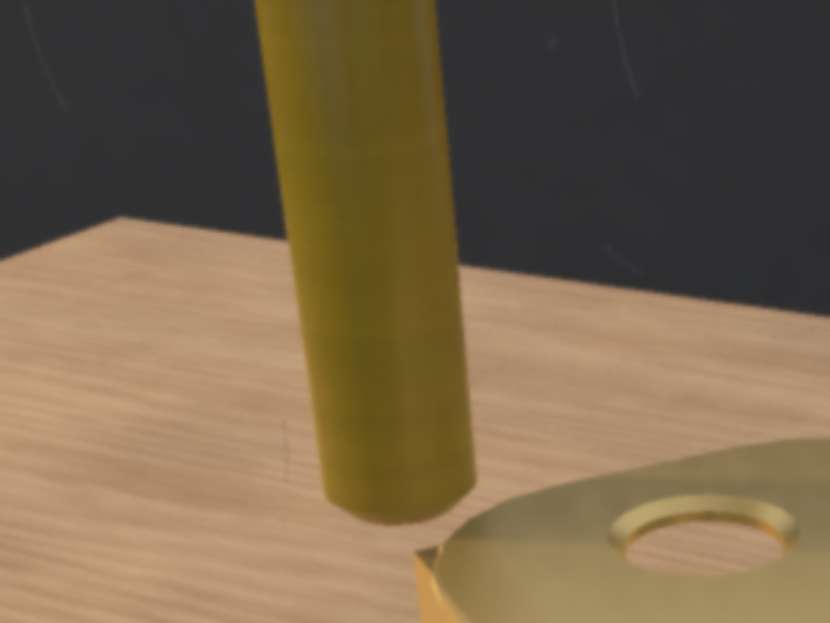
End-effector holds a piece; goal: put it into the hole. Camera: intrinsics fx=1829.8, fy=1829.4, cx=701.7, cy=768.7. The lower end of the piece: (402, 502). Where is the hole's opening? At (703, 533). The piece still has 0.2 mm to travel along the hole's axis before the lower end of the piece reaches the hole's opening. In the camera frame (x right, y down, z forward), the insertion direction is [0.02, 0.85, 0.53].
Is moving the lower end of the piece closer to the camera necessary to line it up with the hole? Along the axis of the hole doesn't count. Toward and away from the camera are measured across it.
Yes

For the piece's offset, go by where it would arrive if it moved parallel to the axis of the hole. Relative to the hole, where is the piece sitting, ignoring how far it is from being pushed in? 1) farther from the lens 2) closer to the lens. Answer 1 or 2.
1

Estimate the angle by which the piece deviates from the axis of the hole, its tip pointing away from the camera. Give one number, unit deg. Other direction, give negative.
0

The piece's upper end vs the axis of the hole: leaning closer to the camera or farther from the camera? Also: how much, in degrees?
0 degrees

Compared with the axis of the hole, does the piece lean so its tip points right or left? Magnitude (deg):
0 degrees
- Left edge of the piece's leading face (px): (346, 505)
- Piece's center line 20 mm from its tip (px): (380, 303)
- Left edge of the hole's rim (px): (623, 538)
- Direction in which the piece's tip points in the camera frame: [0.02, 0.85, 0.53]
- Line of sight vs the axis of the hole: 65 degrees
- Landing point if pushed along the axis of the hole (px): (402, 503)
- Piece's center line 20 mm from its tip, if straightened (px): (378, 303)
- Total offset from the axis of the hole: 31 mm
